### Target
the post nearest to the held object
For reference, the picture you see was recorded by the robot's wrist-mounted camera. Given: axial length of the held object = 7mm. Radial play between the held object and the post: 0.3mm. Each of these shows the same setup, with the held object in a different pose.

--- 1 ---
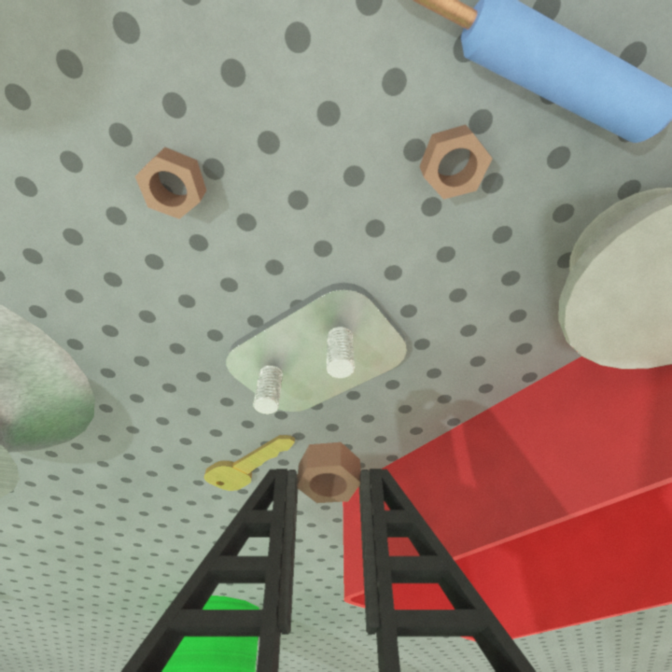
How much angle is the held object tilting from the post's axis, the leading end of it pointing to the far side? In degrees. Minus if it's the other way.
7
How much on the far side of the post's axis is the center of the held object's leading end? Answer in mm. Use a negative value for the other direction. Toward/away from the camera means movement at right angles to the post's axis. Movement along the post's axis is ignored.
2.5
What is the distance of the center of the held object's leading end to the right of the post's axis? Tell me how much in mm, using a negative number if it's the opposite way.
-2.9
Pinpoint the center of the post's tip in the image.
[340, 369]
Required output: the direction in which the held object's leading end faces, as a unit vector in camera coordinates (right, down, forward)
[0.03, -0.56, 0.83]

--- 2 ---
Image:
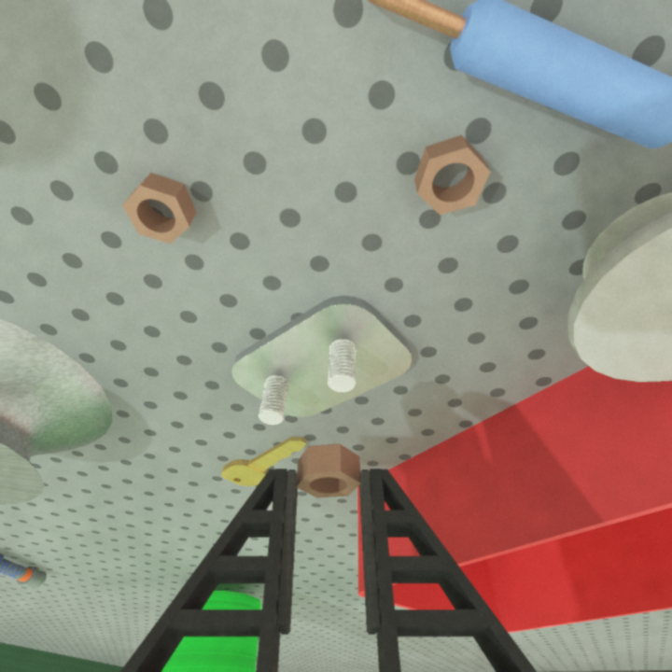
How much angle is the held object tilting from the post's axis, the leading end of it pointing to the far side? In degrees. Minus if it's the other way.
-1
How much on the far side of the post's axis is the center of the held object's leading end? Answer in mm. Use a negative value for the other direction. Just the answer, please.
-2.3
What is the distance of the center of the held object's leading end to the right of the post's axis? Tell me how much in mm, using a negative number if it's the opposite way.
-2.7
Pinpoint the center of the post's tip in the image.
[341, 384]
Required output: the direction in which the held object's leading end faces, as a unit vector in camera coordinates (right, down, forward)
[0.00, -0.72, 0.69]

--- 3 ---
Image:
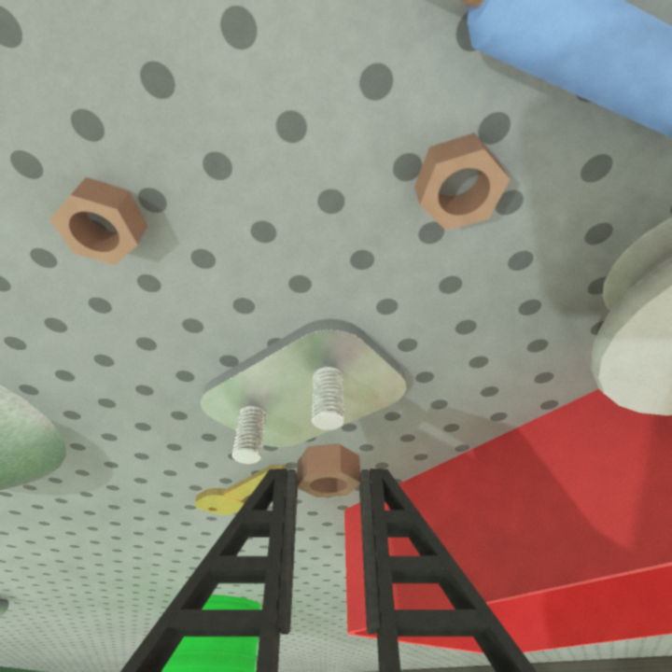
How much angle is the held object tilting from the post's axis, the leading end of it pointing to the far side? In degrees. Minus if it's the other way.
-1
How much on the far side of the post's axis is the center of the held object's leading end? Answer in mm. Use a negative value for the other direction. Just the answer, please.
4.0
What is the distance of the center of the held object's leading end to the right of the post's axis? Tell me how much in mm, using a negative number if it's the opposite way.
0.0
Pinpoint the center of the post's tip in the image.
[328, 422]
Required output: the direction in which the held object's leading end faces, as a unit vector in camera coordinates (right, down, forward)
[-0.01, -0.73, 0.68]

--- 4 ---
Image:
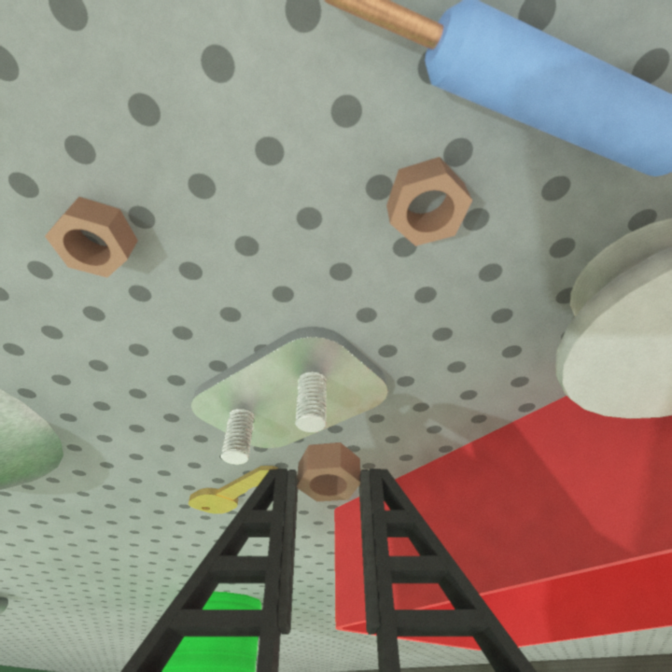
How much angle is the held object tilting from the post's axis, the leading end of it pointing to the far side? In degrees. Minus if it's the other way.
9
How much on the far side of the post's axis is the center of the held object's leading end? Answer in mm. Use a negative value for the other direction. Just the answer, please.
-0.2
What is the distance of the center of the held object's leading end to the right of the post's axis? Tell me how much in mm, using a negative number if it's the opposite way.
4.5
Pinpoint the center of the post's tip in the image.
[310, 424]
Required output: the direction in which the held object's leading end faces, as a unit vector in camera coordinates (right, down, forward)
[0.02, -0.61, 0.79]

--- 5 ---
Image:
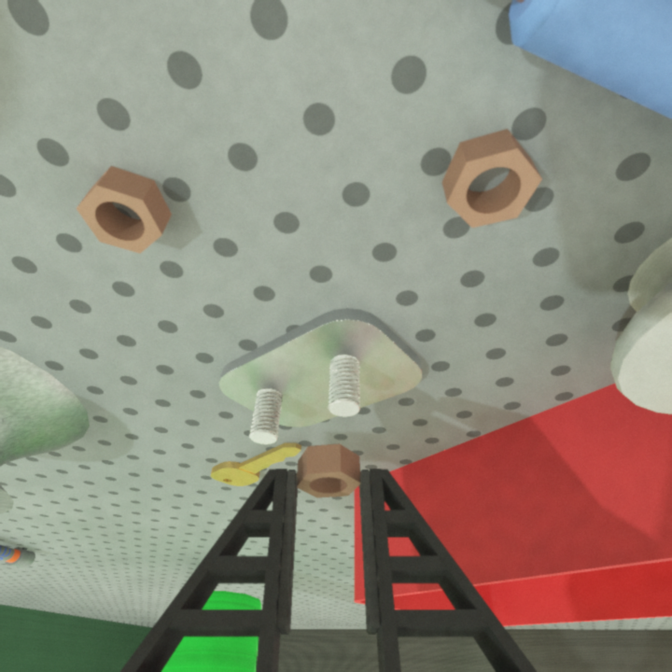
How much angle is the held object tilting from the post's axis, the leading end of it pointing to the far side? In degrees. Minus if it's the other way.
4
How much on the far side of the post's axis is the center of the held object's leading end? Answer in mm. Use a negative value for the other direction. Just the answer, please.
3.7
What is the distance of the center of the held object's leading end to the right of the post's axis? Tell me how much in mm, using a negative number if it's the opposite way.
-3.4
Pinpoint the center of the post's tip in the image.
[344, 409]
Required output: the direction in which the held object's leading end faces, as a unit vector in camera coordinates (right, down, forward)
[0.00, -0.72, 0.69]

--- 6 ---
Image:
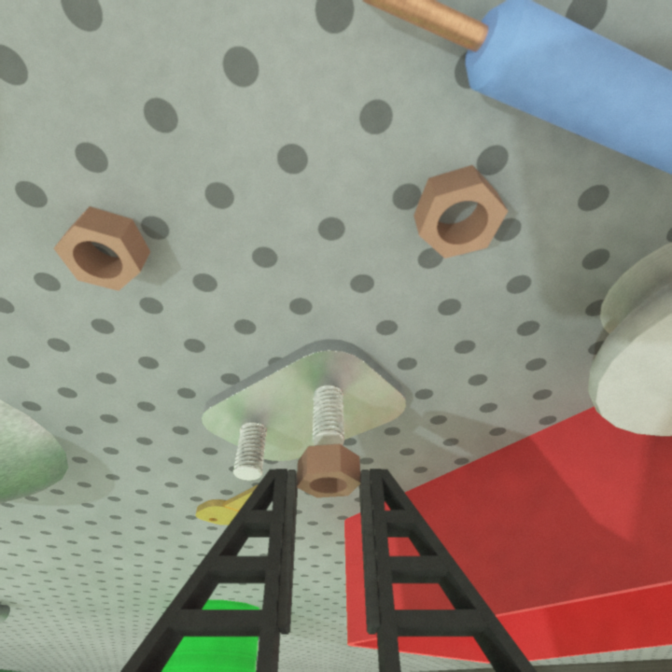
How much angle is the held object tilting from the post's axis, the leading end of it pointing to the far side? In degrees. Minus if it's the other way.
0
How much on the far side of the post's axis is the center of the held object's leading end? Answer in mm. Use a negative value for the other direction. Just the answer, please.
0.0
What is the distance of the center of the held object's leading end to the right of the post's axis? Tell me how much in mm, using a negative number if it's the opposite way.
0.0
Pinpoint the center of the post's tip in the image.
[328, 441]
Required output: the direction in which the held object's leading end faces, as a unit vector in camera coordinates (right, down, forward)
[0.00, -0.72, 0.69]

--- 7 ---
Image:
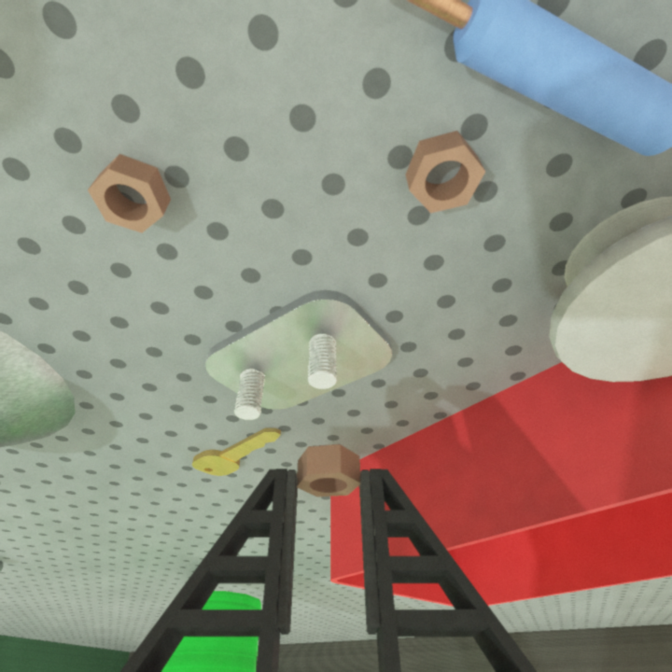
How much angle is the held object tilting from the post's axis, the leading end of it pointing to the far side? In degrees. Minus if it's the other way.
0
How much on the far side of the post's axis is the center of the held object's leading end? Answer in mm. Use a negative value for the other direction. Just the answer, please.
-0.8
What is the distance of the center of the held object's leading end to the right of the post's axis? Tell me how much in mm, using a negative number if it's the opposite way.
1.7
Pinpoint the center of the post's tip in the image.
[322, 381]
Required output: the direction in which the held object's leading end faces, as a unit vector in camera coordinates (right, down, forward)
[0.00, -0.74, 0.67]

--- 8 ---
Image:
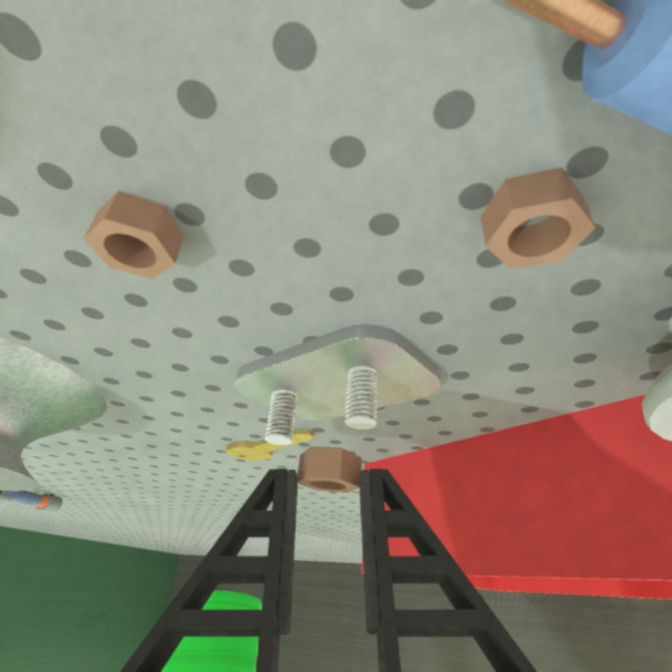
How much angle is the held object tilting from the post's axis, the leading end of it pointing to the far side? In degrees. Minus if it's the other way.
0
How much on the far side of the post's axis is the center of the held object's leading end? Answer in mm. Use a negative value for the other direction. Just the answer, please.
0.1
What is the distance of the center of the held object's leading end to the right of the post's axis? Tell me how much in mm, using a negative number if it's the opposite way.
-6.8
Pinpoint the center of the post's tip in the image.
[360, 424]
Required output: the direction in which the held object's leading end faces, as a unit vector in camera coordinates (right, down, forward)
[0.10, -0.84, 0.54]
